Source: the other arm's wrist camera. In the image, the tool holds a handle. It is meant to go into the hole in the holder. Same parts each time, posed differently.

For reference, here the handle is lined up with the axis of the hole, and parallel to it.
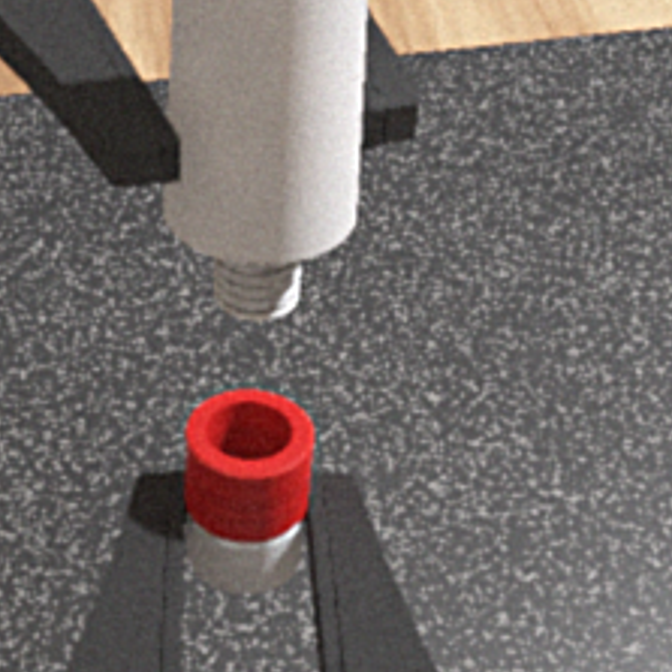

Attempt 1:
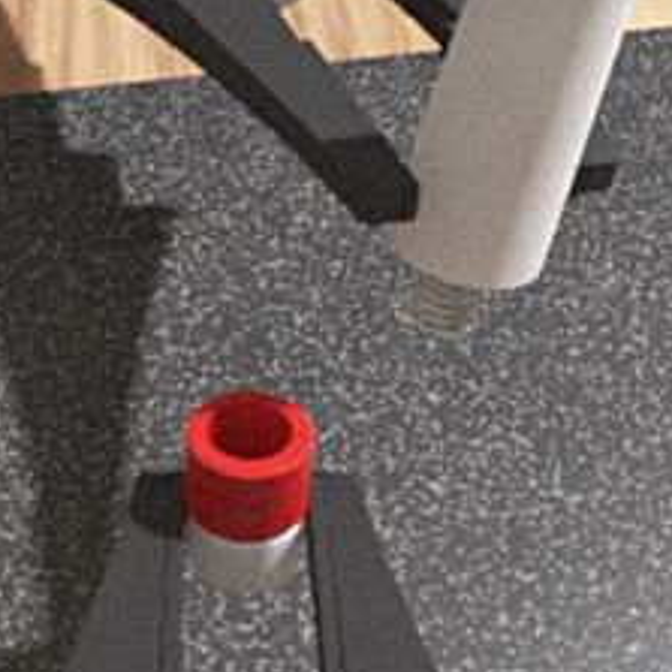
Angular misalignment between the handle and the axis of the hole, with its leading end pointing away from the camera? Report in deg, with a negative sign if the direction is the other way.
-3

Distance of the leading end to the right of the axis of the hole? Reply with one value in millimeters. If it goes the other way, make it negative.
23

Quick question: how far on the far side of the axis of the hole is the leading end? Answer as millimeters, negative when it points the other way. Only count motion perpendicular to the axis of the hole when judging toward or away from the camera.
22

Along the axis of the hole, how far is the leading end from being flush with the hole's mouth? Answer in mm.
4 mm
